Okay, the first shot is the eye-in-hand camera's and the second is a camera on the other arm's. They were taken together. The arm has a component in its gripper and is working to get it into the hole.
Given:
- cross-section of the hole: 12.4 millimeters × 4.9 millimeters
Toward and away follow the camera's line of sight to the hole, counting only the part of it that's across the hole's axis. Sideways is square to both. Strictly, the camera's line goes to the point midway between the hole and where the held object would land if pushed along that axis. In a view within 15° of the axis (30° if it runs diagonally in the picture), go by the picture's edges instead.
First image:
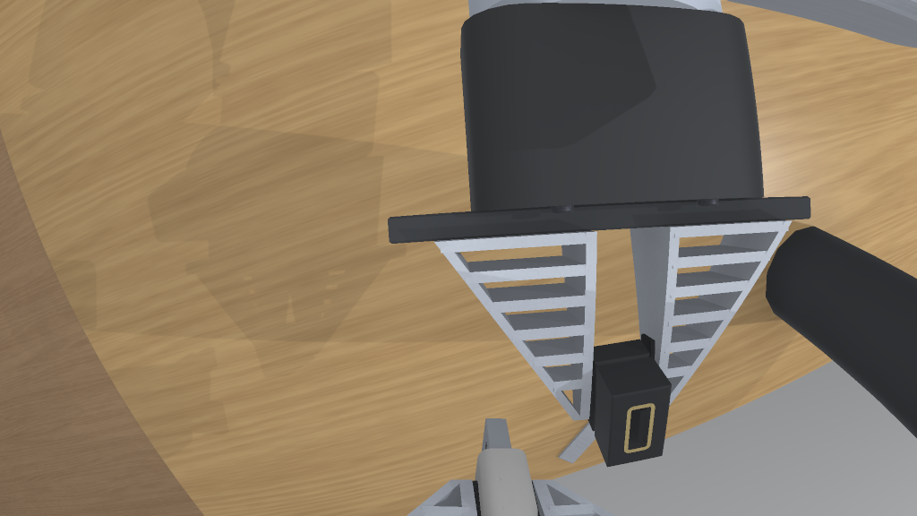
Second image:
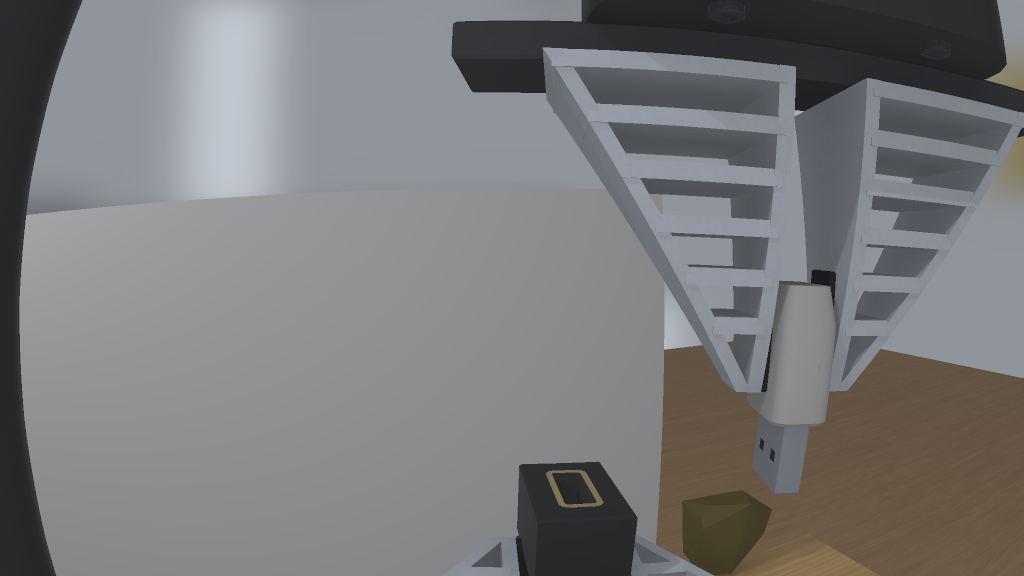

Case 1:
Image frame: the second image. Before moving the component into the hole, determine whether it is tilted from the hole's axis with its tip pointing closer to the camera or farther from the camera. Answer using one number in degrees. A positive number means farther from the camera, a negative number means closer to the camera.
0
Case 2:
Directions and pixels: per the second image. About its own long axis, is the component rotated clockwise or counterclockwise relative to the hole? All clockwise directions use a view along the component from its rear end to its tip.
Clockwise
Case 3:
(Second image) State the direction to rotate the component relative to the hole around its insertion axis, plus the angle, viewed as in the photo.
counterclockwise, 10°
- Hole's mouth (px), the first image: (639, 428)
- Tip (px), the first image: (492, 438)
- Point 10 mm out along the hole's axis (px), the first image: (653, 456)
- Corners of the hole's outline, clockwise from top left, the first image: (631, 410), (651, 406), (646, 446), (627, 450)
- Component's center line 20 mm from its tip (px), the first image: (502, 503)
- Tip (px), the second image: (774, 480)
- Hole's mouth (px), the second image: (573, 487)
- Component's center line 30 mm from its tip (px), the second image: (794, 304)
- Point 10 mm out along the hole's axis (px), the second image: (576, 428)
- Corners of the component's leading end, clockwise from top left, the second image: (751, 468), (774, 467), (798, 493), (774, 495)
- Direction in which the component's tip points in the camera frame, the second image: [-0.03, 1.00, 0.08]
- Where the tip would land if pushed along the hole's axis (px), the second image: (774, 481)
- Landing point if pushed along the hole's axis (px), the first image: (492, 438)
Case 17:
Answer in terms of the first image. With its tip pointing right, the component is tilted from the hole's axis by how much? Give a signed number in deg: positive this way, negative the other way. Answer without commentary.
0
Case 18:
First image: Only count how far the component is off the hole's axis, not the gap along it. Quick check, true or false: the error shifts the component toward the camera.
True
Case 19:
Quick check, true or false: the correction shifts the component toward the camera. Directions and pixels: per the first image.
False
